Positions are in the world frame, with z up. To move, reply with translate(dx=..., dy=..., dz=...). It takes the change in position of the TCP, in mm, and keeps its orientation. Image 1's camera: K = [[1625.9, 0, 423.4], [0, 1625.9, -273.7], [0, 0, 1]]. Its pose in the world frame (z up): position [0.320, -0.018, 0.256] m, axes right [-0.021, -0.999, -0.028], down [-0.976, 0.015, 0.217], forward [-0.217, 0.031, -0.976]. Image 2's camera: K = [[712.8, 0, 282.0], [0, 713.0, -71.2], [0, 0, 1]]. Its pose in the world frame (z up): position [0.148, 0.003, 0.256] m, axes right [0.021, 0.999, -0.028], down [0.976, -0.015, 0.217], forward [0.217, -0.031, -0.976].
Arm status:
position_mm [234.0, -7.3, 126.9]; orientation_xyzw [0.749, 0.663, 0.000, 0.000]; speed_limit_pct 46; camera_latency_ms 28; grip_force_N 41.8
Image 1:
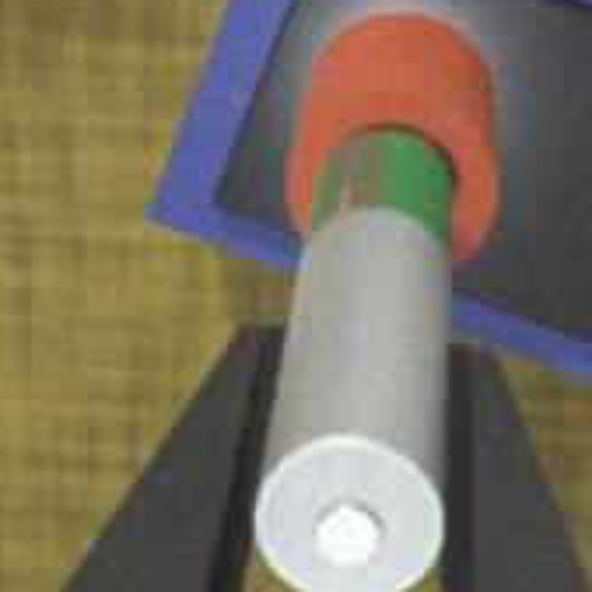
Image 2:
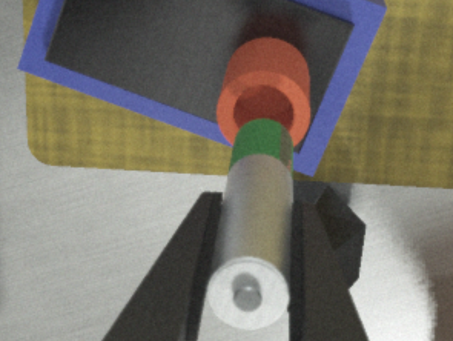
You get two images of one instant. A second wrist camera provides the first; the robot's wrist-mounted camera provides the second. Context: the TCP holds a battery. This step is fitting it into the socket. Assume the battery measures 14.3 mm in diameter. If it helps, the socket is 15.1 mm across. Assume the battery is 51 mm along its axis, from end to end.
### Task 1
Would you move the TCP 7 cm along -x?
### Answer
translate(dx=-70.0, dy=0.0, dz=0.0)
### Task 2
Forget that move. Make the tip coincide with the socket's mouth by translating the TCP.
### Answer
translate(dx=-4.0, dy=-0.4, dz=-7.9)
